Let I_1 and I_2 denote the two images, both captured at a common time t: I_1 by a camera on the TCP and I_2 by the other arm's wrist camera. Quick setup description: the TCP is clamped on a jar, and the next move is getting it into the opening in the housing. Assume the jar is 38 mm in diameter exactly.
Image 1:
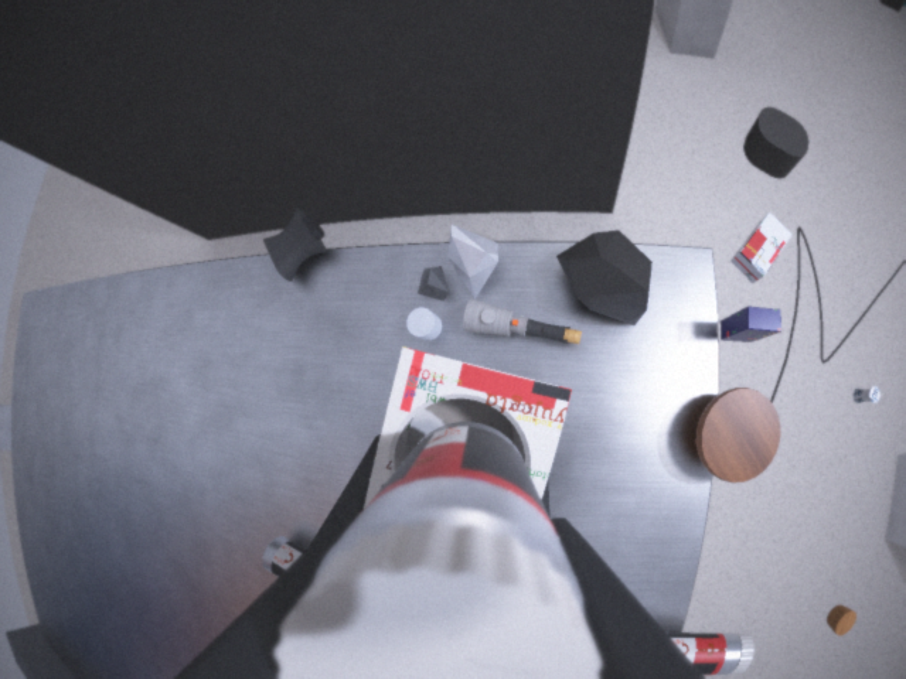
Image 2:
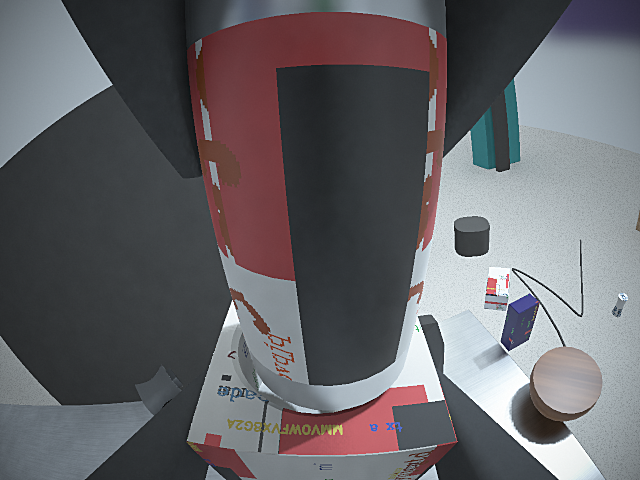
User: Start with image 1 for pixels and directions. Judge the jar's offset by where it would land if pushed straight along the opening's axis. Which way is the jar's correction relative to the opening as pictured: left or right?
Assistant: Left

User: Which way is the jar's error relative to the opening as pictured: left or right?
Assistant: Right

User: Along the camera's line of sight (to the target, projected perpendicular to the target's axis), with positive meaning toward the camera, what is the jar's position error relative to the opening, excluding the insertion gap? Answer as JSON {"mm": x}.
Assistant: {"mm": -4.5}

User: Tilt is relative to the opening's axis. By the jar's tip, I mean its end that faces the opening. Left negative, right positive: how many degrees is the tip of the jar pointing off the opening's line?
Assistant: 2°

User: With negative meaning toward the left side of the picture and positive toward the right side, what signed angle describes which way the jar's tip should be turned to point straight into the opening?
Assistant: -2°

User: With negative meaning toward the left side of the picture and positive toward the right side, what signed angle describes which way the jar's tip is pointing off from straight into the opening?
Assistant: +2°
